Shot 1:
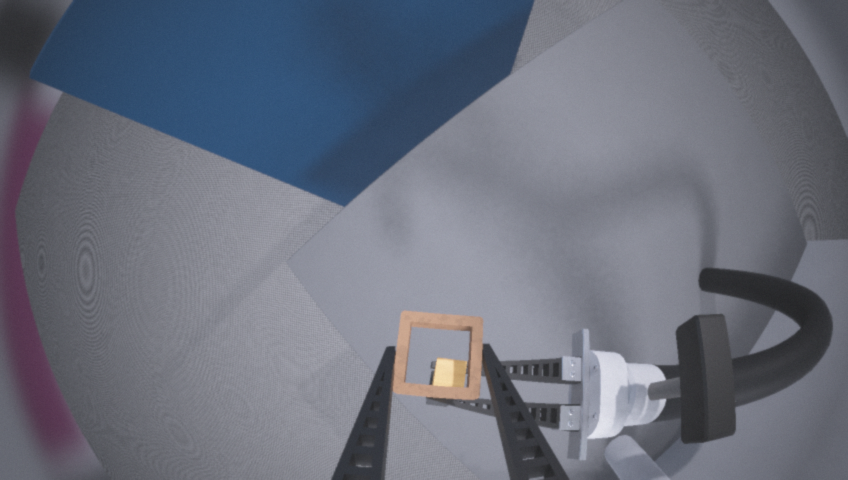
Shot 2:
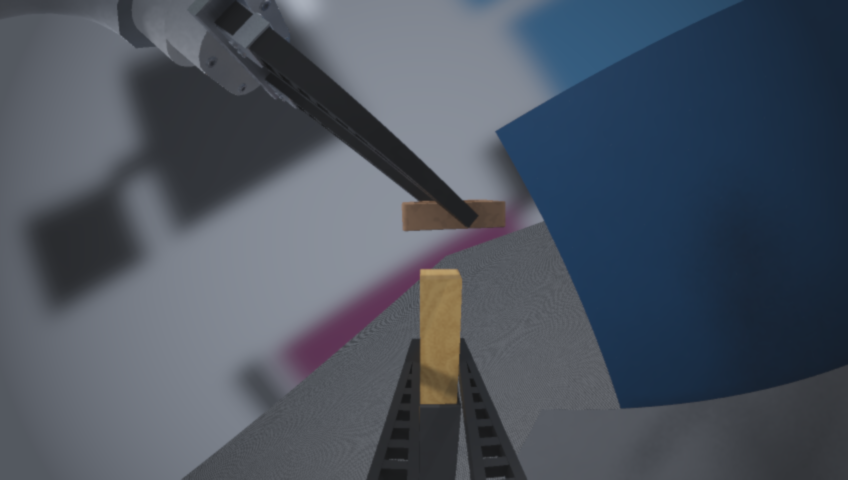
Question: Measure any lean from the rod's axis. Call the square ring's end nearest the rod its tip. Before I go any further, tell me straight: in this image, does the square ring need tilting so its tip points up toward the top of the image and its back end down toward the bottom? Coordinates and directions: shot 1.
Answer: No
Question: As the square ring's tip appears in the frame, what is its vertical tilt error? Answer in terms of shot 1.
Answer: Tip tilted up
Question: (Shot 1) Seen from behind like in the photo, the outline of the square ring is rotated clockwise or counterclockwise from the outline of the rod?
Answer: counterclockwise
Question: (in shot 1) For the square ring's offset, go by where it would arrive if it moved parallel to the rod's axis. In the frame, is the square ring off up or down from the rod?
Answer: up
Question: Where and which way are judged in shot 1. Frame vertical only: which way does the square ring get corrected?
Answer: Toward the bottom
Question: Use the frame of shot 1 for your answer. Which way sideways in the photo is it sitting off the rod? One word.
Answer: left
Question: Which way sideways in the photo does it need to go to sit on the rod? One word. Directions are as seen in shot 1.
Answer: right
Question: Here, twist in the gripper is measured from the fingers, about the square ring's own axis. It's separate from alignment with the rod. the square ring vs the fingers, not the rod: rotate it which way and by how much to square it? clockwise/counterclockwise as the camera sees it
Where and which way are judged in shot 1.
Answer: counterclockwise, 6.5°
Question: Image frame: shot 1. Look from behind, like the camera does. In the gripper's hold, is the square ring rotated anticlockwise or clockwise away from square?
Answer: It's rotated clockwise by 6.5 degrees.
